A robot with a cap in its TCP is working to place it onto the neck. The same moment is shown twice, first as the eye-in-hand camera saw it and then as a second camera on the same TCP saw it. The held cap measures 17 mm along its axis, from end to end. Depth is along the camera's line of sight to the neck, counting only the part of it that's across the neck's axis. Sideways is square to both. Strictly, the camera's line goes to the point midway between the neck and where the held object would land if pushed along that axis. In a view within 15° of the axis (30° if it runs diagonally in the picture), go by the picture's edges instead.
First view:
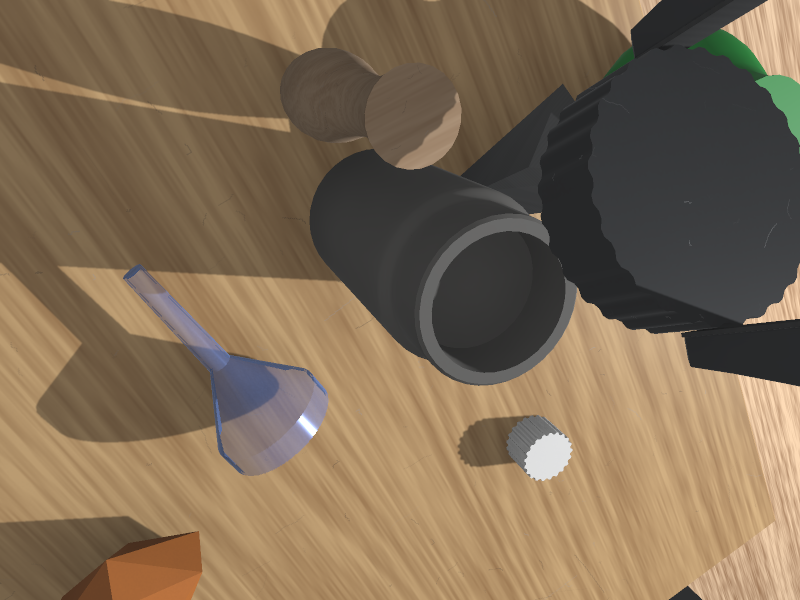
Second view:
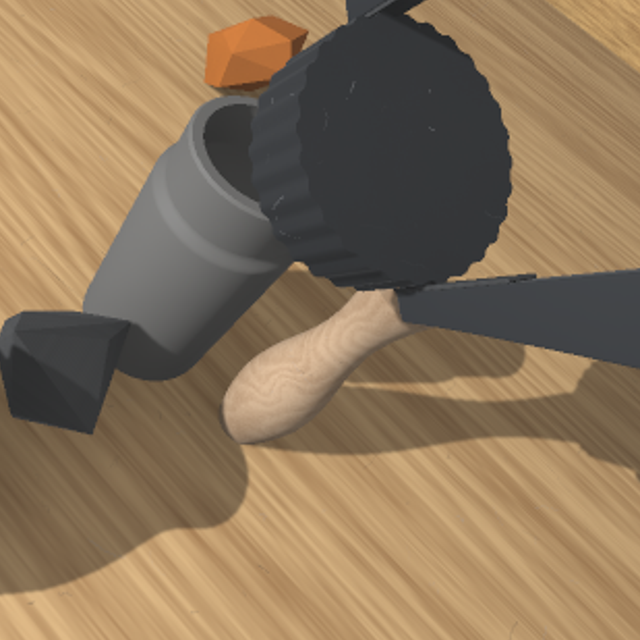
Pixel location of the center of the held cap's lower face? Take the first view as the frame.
[649, 204]
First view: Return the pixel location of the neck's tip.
[500, 304]
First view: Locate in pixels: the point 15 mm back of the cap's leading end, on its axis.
[699, 186]
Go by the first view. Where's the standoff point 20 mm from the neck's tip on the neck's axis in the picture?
[536, 329]
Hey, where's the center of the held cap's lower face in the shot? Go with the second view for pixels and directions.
[356, 166]
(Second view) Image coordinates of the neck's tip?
[266, 154]
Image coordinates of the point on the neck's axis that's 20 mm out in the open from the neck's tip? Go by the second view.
[298, 109]
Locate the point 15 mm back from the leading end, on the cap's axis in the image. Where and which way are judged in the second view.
[404, 149]
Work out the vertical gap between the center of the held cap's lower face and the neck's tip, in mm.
39.1 mm
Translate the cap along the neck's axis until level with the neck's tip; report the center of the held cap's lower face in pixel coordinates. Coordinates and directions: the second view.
[275, 255]
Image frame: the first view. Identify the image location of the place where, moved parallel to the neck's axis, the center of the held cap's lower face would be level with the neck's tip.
[556, 175]
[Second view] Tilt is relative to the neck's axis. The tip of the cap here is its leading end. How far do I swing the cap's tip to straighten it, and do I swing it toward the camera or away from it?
18.0°, toward the camera
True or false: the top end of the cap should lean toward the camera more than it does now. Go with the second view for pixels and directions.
False
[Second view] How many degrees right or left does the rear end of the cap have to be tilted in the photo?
18.6° left.
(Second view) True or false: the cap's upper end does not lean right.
false
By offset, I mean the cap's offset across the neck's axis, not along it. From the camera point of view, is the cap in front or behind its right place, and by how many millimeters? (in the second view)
In front, 33.2 mm
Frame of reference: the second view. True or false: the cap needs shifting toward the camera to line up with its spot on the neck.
False
